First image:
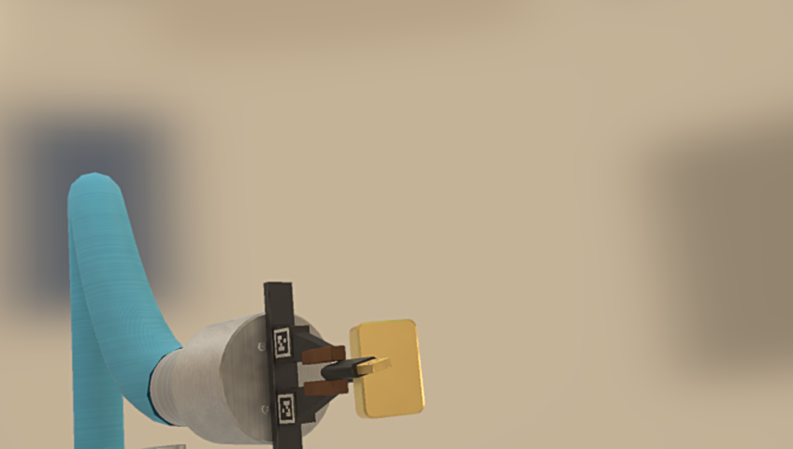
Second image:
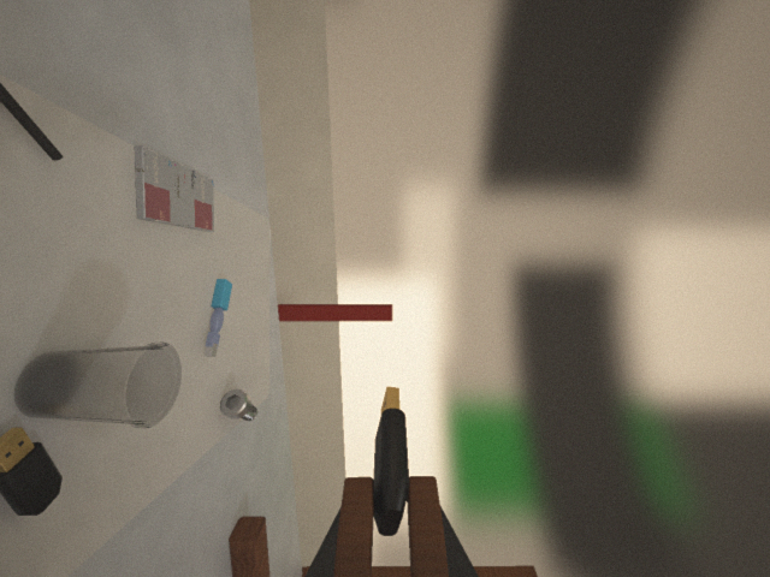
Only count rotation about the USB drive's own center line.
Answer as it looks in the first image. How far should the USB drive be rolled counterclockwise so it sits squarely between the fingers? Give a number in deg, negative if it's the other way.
-11
